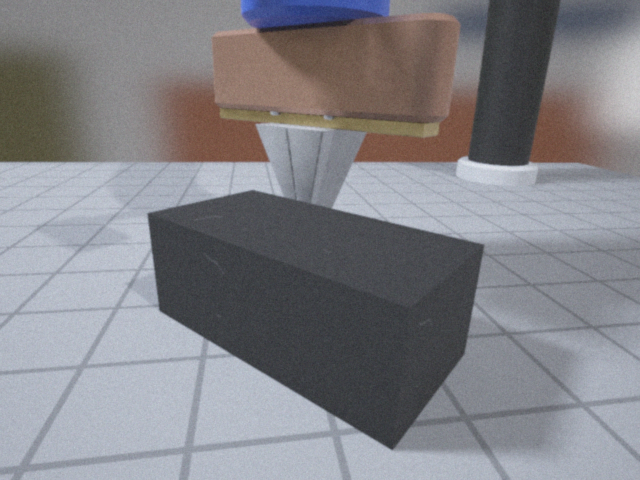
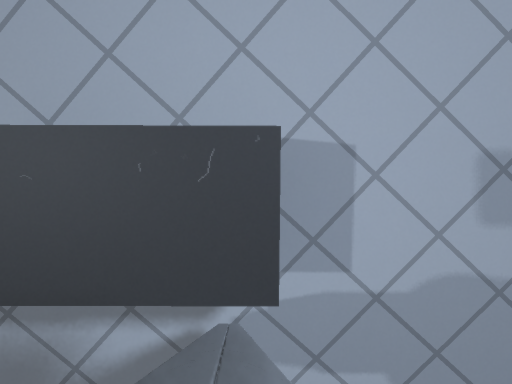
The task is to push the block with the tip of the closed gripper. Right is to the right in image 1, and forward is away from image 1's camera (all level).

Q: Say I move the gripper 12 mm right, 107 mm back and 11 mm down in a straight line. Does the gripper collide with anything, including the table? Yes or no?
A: Yes
